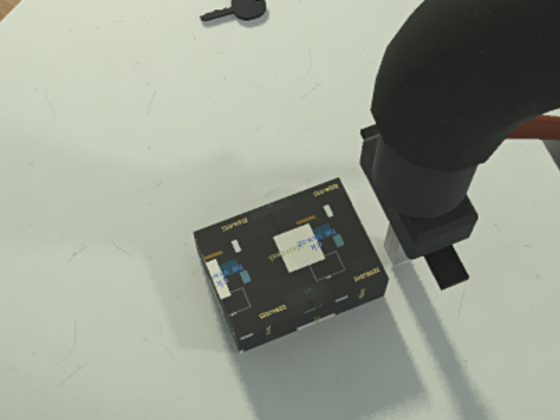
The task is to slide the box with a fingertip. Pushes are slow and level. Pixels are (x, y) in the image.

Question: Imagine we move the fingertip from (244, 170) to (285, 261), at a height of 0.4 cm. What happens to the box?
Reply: It slides along with almost no turn.

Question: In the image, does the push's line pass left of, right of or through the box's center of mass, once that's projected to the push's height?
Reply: Through it

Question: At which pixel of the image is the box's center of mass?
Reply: (289, 264)

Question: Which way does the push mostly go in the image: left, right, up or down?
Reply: down
